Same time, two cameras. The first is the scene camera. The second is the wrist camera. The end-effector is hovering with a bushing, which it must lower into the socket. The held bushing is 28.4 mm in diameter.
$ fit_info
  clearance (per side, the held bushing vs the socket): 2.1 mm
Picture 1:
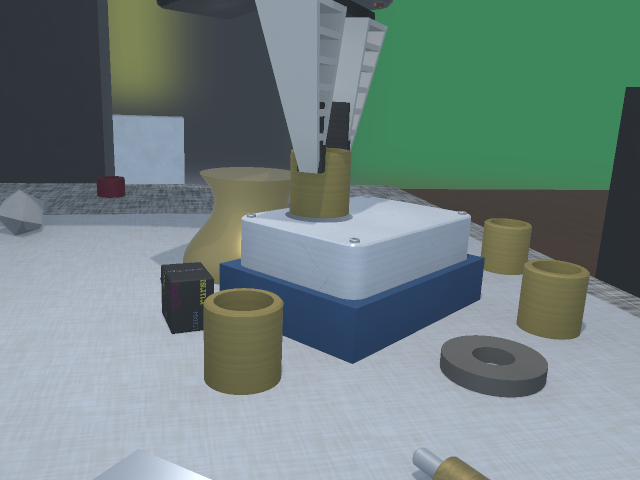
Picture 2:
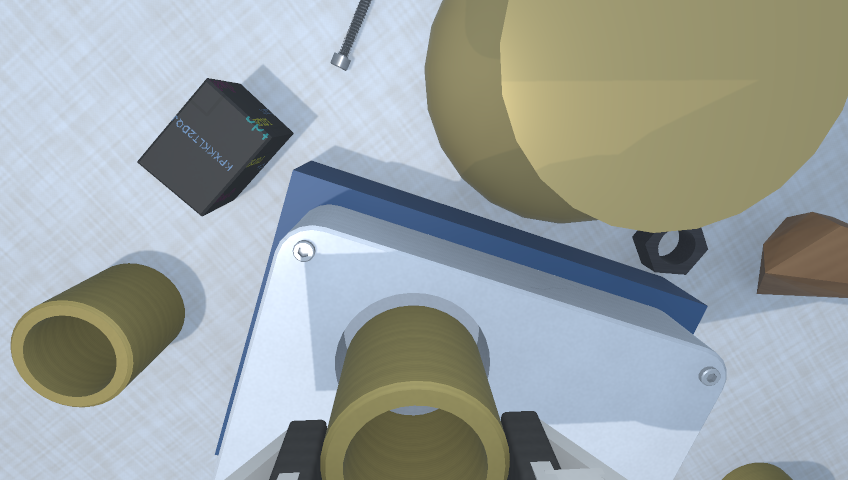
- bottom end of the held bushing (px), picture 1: (319, 212)
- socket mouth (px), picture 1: (319, 215)
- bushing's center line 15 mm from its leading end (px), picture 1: (320, 181)
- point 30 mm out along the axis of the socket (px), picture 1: (321, 152)
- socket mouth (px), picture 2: (412, 365)
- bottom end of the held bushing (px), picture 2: (413, 369)
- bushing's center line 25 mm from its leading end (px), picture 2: (415, 449)
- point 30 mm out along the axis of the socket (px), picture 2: (416, 466)
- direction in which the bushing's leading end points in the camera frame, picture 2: [-0.04, -0.24, 0.97]
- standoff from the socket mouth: 1.6 mm
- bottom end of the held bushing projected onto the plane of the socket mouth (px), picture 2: (412, 365)
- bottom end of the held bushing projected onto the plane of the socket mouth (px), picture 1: (319, 215)
